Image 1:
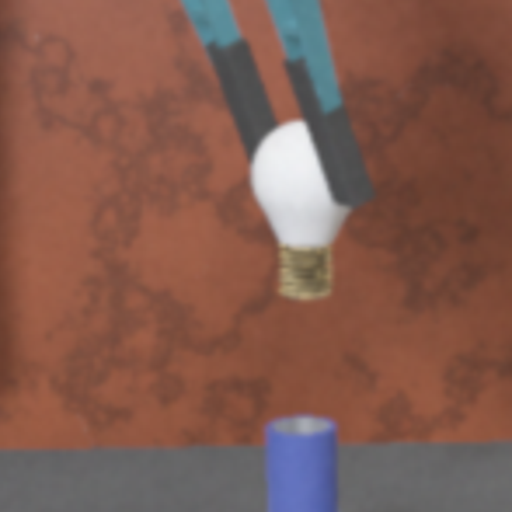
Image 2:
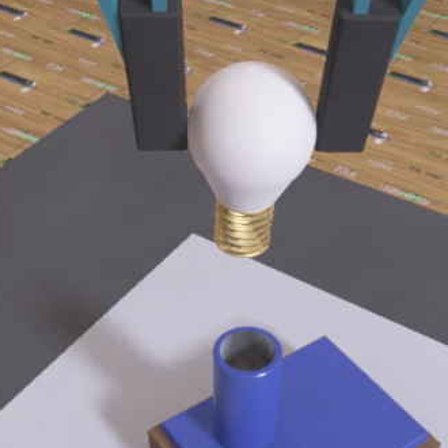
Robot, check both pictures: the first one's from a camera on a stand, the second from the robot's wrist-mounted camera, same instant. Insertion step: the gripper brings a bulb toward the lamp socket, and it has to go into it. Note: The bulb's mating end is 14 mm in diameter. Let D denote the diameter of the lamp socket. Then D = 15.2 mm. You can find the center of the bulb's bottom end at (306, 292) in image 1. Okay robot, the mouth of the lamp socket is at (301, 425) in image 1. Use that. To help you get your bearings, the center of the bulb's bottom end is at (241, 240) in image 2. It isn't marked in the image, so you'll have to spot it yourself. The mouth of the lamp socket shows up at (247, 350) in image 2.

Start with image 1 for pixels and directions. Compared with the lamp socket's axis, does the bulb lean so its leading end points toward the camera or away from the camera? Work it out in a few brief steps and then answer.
If it were straight, the bulb would be seen about 77° from end-on
It's seen about 75° from end-on
Its rear end leans 77 - 75 = 2° toward the camera, so its leading end points away from the camera
Answer: Away
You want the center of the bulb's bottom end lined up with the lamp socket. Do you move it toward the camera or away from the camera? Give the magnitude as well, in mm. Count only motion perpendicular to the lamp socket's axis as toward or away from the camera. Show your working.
Image 1: leading end at (306, 292), lamp socket at (301, 425)
Image 2: leading end at (241, 240), lamp socket at (247, 350)
Let g be the gap along the axis, d the offset away from image 1's camera, and s the offset to the right in image 1
s ≈ 2.3 mm
In image 1 it looks 35.2 mm out along the axis: 0.96 g + 0.27 d = 35.2
In image 2 it looks -2.7 mm across the axis (right is positive): -0.89 d + 0.46 s = -2.7
Solving: g = 35.5 mm, d = 4.2 mm
Answer: 4.2 mm toward
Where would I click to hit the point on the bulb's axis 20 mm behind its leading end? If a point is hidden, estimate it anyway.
(306, 217)
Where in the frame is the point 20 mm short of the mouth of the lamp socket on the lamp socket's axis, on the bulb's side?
(299, 352)
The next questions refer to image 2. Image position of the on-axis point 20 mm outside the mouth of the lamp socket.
(250, 297)
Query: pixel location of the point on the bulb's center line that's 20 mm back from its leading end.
(247, 172)
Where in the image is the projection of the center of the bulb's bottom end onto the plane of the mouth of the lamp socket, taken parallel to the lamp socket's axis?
(238, 339)
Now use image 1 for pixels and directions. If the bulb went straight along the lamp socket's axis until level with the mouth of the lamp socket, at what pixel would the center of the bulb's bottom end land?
(309, 421)
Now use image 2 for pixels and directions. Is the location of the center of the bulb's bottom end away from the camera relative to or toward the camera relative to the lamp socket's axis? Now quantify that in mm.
4.1 mm away
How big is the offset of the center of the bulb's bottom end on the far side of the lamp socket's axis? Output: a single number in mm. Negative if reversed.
4.1
